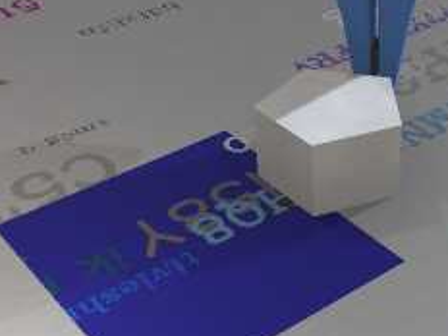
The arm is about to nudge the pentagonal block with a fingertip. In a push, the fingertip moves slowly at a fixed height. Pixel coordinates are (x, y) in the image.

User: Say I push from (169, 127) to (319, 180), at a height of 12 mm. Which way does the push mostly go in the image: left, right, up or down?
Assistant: right

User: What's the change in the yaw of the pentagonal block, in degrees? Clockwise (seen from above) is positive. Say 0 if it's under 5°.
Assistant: -51
